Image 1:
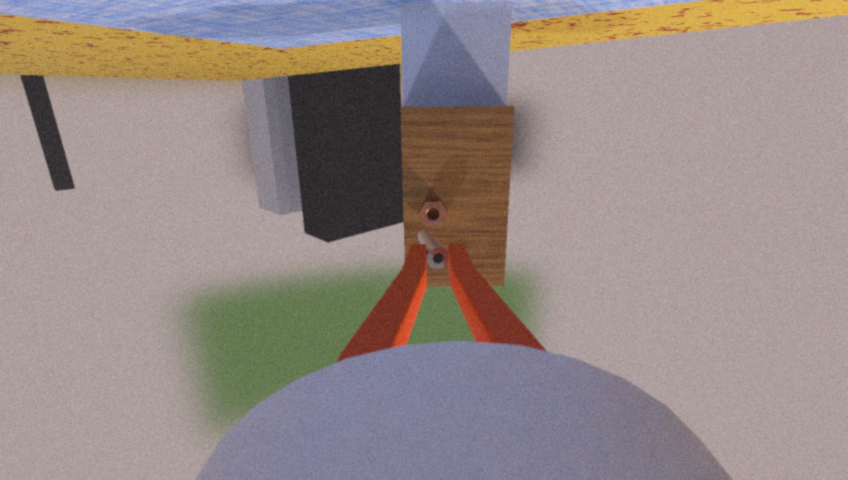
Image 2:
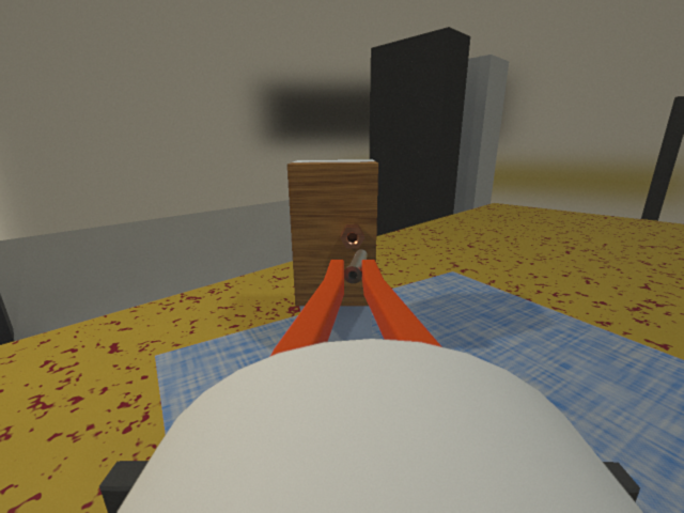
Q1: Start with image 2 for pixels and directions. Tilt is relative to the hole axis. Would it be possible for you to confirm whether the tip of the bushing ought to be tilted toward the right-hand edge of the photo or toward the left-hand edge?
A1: It ought to be tilted toward the left-hand edge.
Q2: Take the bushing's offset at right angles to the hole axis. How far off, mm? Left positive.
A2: -4.5 mm
